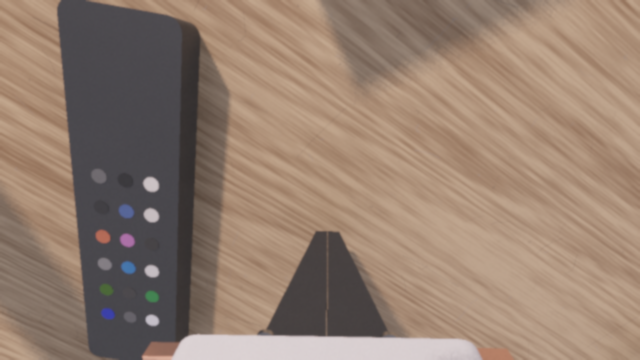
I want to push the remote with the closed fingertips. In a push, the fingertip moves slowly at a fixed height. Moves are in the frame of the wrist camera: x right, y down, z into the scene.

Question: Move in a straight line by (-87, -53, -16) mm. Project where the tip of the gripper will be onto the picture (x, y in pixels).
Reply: (137, 133)

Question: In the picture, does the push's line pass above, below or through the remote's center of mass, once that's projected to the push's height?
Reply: Above it

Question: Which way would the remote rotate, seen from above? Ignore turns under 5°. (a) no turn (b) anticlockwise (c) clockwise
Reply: b
